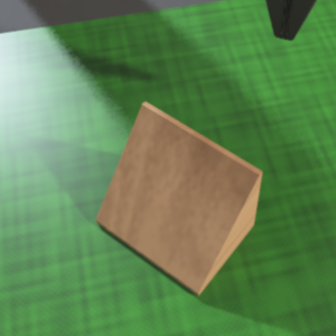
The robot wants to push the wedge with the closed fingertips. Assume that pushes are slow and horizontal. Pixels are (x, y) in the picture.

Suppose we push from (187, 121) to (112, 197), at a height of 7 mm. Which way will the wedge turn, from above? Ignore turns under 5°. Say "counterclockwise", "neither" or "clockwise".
counterclockwise
